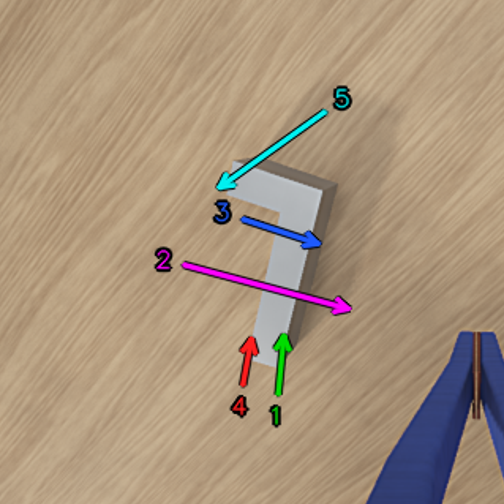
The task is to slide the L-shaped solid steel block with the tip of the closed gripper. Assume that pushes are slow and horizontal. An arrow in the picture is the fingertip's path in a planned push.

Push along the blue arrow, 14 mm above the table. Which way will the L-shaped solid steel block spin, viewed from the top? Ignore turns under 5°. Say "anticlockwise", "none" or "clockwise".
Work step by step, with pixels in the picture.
The push goes from [243, 219] to [317, 243].
In the picture, it goes mostly right.
The center of mass is at [288, 254].
The push's line passes above the center of mass.
Pushing right, above the center of mass, turns it clockwise.
Answer: clockwise
